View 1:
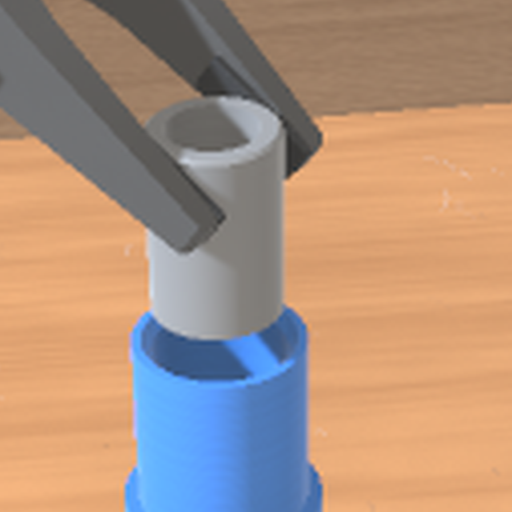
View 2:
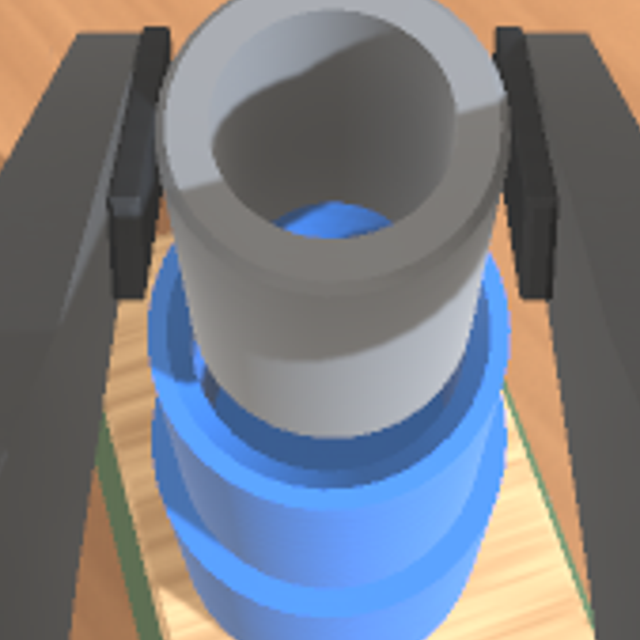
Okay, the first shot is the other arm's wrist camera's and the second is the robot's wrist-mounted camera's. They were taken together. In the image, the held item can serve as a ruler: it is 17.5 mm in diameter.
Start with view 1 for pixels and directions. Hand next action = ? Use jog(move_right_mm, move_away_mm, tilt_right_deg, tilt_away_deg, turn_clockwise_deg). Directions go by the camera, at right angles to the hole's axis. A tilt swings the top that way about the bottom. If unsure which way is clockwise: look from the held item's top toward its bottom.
jog(0.1, 0.2, 0, 0, 0)
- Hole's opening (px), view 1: [219, 337]
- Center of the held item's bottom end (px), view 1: [217, 302]
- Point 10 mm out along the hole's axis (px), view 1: [217, 273]
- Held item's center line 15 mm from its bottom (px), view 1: [214, 203]
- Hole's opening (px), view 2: [328, 324]
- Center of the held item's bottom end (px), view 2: [331, 295]
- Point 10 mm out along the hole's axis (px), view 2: [328, 270]
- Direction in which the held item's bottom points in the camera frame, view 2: [0.00, 0.50, 0.86]
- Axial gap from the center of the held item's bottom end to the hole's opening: 5.5 mm
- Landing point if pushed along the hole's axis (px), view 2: [331, 324]
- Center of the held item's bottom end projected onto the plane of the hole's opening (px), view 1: [218, 337]
